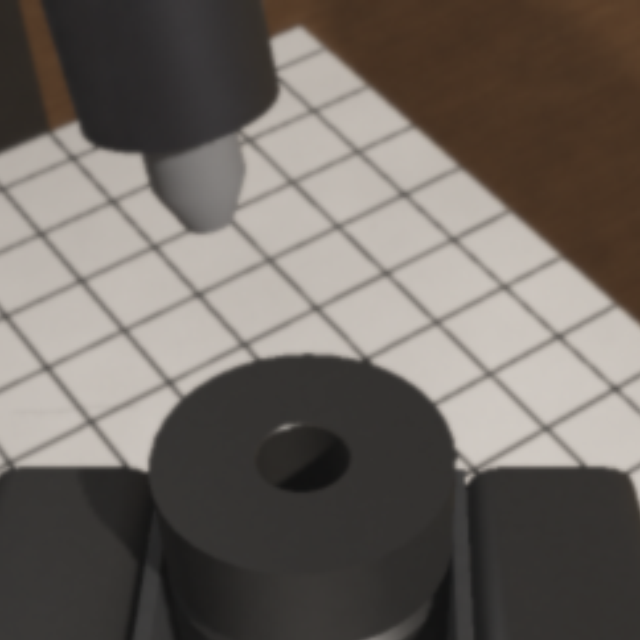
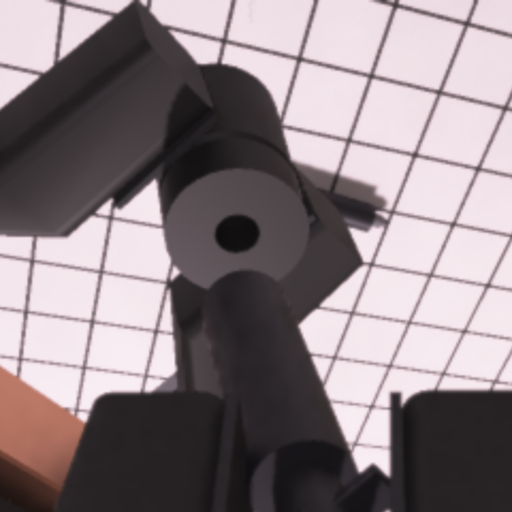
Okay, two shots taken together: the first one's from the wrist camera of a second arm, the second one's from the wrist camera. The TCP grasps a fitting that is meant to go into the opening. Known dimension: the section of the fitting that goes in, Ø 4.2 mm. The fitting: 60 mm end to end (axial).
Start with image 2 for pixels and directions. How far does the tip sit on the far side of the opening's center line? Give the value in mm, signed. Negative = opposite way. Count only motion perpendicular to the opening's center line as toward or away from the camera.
-3
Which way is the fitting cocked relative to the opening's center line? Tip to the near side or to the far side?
far side
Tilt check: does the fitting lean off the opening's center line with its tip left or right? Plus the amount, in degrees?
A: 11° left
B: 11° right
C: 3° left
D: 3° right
C
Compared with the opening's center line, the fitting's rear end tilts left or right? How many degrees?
3° right
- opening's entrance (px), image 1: (302, 457)
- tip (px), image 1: (209, 221)
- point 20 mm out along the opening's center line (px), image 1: (276, 99)
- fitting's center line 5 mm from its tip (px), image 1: (180, 109)
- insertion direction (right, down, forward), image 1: [0.00, 0.59, 0.81]
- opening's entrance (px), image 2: (237, 234)
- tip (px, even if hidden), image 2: (237, 288)
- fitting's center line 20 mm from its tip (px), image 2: (271, 387)
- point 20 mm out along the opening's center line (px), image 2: (262, 353)
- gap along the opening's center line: 14 mm
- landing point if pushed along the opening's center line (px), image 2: (221, 210)
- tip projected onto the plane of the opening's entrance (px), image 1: (237, 446)
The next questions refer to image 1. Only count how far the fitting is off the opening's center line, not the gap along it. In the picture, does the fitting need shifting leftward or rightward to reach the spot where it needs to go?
It needs shifting rightward.
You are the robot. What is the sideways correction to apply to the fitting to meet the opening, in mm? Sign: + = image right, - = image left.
+3 mm
